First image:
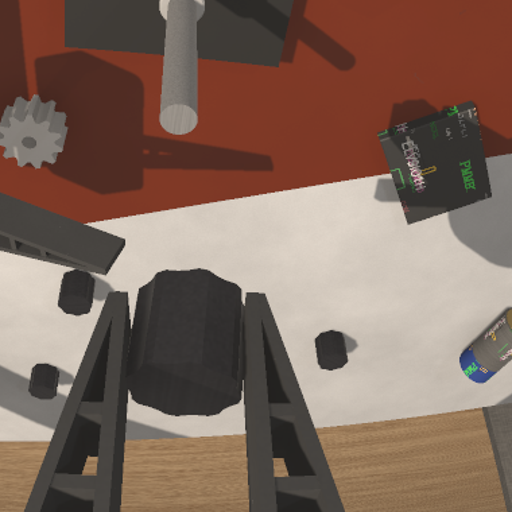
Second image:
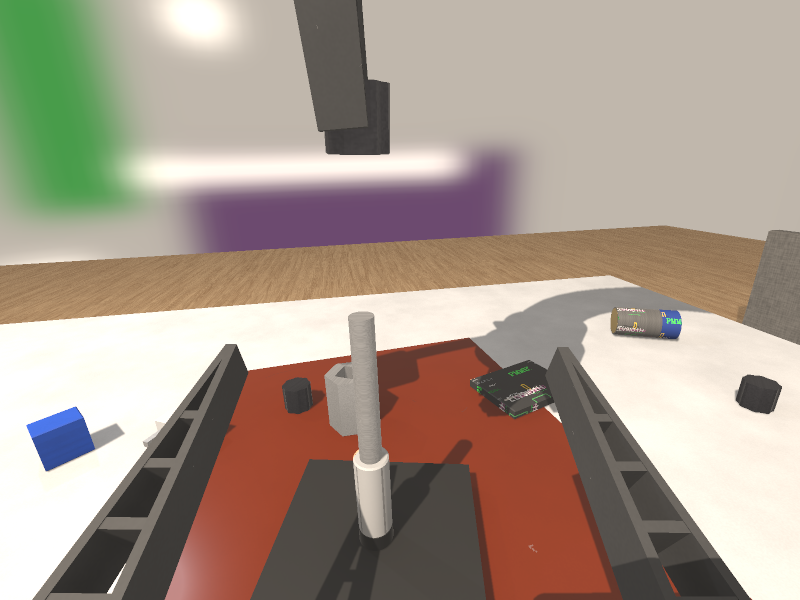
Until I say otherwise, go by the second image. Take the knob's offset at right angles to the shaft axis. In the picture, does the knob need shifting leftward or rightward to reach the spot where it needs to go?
It needs shifting leftward.
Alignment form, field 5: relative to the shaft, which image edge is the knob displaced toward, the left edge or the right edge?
Right edge
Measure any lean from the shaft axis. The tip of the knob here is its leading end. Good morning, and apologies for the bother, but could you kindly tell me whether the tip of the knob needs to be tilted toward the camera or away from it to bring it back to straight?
Toward
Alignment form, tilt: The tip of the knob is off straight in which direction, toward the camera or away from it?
The tip is off straight by 5° away from the camera.
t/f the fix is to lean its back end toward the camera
false
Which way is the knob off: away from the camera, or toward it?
away
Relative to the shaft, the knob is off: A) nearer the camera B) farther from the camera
B
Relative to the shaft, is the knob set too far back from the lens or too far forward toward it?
Too far back from the lens, 2.9 mm.
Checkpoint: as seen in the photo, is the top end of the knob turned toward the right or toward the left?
right
